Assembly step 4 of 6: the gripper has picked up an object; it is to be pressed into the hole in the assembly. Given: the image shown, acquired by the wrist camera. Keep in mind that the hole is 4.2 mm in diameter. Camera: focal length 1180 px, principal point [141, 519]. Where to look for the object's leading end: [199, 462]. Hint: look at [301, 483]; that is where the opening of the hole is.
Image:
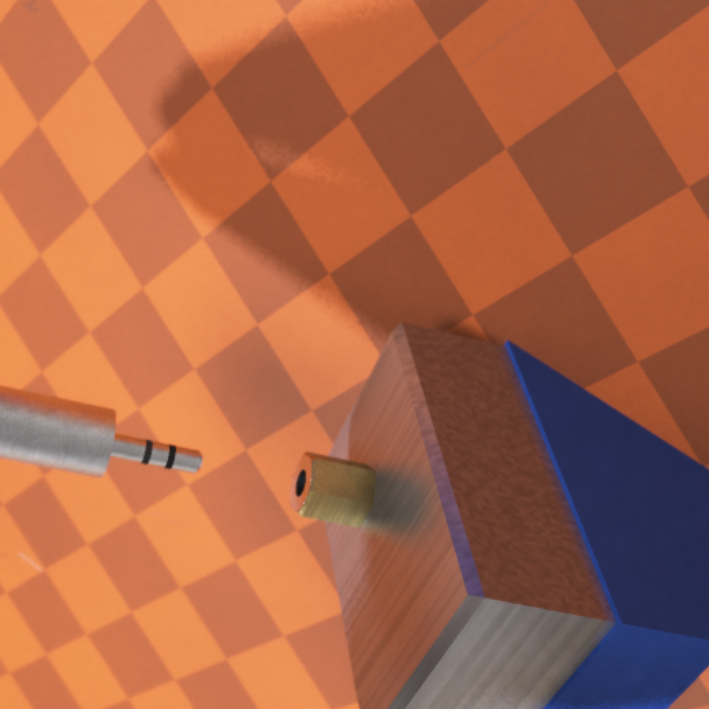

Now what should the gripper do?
It's lined up and straight, so guide it straight in.

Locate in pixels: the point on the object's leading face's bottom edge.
[198, 471]

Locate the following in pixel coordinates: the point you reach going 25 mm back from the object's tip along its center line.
[31, 428]

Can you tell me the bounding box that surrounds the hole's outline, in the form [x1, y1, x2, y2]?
[295, 469, 306, 496]

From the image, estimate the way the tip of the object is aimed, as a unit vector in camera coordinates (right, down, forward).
[0.96, 0.19, 0.20]

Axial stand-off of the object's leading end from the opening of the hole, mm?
15.8 mm

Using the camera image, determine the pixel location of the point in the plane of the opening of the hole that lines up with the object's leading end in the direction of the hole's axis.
[301, 483]

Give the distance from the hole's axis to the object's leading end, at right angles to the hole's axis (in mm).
0.1 mm
